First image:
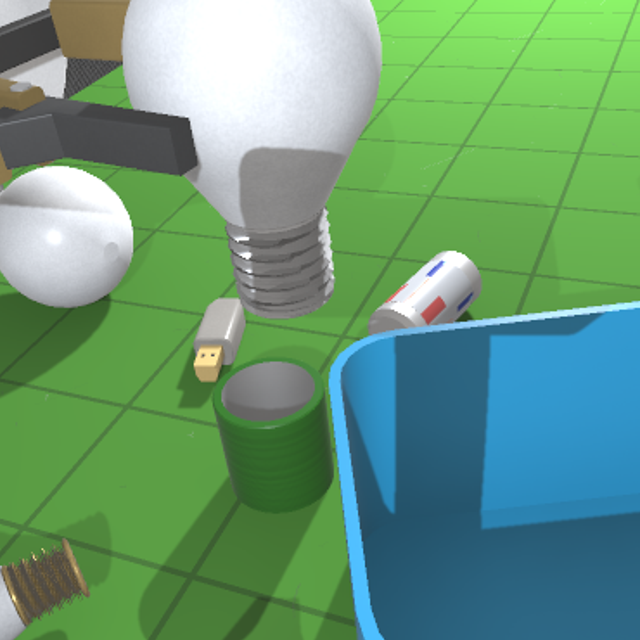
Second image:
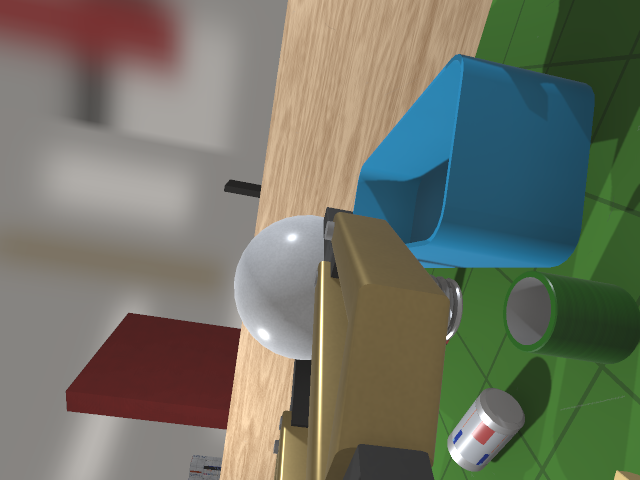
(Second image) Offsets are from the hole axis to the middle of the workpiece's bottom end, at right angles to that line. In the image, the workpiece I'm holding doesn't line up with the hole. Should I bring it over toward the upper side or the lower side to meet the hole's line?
upper

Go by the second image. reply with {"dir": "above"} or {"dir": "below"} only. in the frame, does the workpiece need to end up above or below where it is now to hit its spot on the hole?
{"dir": "above"}

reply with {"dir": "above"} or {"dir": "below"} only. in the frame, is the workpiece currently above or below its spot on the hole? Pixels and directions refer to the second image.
{"dir": "below"}

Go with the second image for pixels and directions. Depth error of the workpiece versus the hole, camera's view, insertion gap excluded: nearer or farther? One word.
farther

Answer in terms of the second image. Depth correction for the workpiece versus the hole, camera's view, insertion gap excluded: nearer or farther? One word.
nearer

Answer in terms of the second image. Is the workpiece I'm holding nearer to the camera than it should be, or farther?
It's farther than it should be.
